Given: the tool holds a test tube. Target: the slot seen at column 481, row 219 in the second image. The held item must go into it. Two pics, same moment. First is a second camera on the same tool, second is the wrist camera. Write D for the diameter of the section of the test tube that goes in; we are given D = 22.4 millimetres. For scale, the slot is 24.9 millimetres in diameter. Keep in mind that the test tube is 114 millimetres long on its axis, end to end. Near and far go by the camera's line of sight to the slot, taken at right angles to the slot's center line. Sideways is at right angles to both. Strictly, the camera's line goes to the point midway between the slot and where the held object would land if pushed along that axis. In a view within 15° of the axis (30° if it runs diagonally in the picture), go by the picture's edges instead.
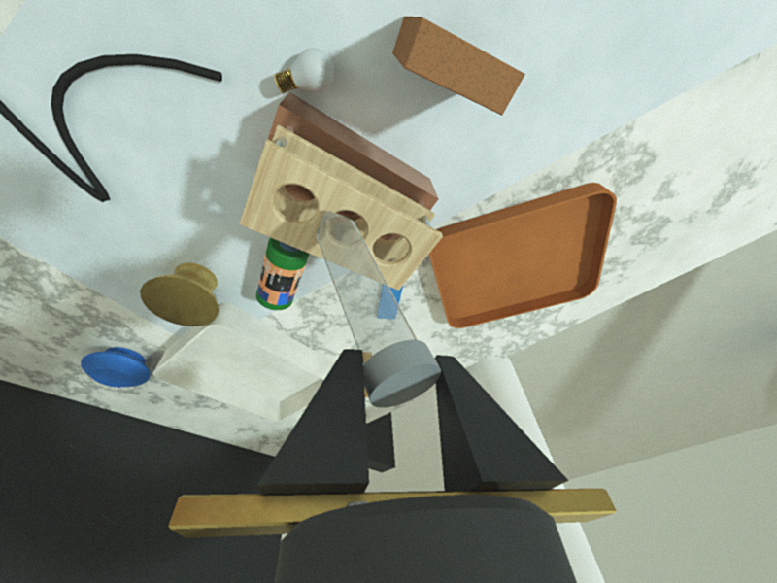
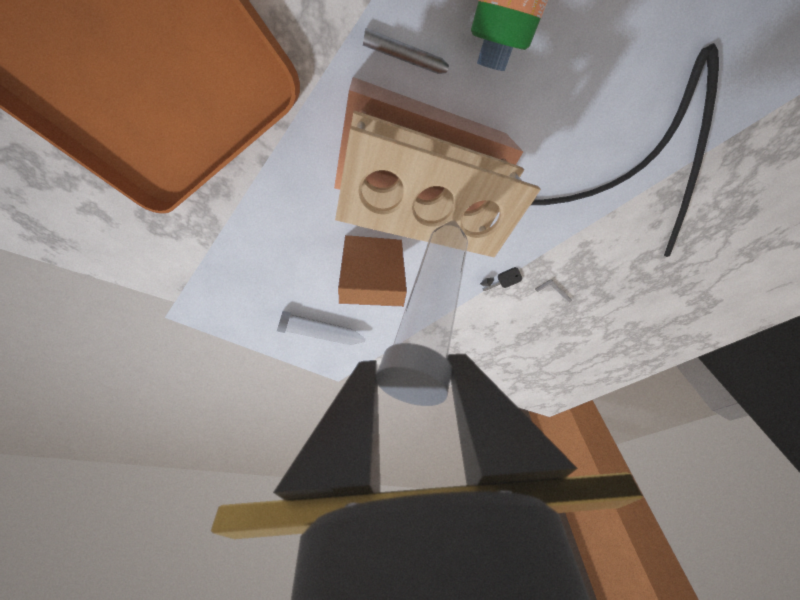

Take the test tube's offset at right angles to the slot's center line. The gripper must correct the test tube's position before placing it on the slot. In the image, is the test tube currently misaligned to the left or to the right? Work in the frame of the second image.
To the left
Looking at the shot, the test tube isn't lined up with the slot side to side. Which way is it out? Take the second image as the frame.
Left
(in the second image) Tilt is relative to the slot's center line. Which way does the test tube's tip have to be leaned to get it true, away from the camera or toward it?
Toward
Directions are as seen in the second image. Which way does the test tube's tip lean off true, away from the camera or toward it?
Away
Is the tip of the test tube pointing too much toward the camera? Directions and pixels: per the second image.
No
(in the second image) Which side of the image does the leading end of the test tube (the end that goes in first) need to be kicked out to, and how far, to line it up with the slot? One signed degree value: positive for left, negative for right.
15.8°
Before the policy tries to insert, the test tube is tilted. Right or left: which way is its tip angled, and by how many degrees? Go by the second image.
Right, 15.8 degrees
